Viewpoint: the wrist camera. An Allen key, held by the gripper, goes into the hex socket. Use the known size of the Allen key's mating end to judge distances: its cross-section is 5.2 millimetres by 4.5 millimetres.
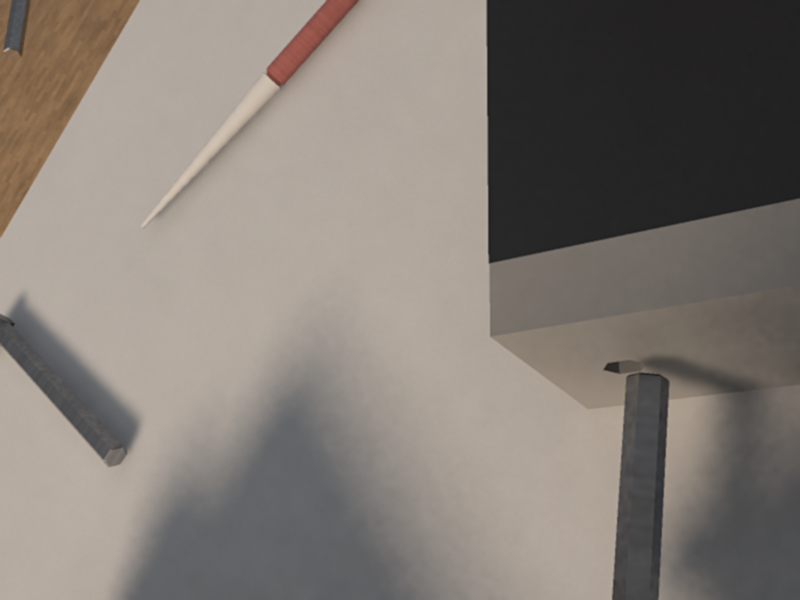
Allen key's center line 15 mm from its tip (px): [640, 500]
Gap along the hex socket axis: 2 mm
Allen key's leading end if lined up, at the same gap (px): [625, 384]
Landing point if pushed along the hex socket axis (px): [646, 359]
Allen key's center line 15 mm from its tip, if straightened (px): [658, 499]
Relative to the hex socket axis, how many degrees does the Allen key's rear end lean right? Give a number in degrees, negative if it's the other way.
-7
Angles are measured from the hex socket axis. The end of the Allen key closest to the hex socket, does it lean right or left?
It leans right.
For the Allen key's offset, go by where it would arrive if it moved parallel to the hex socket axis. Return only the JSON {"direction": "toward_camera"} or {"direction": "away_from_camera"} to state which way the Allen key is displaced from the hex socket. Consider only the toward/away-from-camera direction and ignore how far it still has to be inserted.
{"direction": "toward_camera"}
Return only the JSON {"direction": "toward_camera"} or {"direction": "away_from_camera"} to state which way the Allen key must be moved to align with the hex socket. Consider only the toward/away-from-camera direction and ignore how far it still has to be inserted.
{"direction": "away_from_camera"}
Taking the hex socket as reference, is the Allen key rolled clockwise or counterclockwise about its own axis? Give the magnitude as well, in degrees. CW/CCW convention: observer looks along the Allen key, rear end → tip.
23 degrees clockwise
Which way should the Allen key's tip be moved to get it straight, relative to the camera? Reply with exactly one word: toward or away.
away
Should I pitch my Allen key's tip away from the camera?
Yes.
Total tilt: 9 degrees
